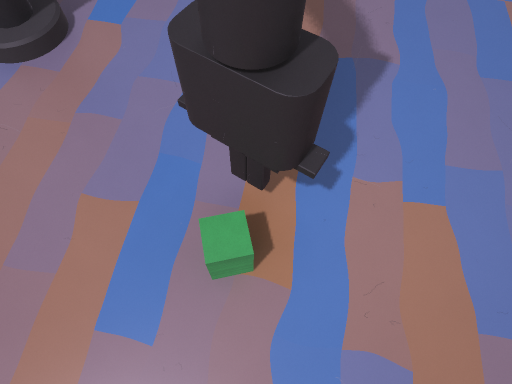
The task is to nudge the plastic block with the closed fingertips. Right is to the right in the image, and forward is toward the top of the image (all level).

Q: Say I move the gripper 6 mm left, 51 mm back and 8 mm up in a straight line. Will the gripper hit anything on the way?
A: Yes
